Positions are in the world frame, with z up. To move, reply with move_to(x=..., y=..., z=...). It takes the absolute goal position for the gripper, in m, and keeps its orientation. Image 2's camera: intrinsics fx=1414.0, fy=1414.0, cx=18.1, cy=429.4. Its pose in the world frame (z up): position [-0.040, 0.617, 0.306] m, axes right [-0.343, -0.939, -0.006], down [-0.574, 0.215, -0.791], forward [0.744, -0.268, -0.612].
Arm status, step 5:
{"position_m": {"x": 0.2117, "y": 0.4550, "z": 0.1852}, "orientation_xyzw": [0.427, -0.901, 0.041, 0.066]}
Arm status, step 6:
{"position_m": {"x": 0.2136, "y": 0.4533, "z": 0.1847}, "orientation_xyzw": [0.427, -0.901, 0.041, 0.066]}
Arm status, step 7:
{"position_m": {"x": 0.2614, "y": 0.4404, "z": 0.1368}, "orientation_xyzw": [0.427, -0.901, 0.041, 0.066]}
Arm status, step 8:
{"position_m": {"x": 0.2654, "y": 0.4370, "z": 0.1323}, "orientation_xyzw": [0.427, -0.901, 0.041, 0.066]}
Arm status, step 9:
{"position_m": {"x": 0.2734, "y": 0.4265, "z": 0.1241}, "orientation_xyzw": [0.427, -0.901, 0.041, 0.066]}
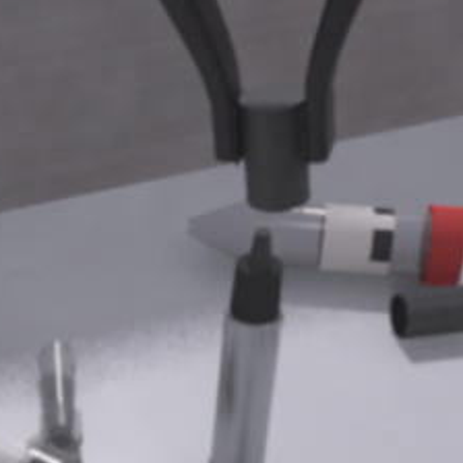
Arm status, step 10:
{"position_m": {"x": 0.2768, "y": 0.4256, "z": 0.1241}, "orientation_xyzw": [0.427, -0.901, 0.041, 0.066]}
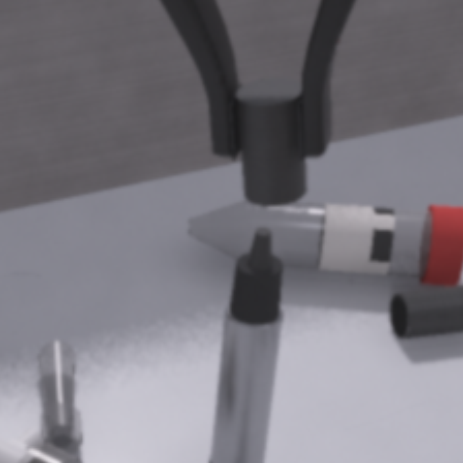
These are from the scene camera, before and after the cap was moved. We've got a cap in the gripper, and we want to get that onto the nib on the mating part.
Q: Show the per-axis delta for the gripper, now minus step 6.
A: {"x": 0.0632, "y": -0.0277, "z": -0.0606}
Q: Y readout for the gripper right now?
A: 0.4256 m
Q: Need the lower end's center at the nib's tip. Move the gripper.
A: move_to(x=0.2778, y=0.4275, z=0.1112)
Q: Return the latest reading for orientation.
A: [0.427, -0.901, 0.041, 0.066]
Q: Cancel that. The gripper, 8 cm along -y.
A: move_to(x=0.2768, y=0.3456, z=0.1241)
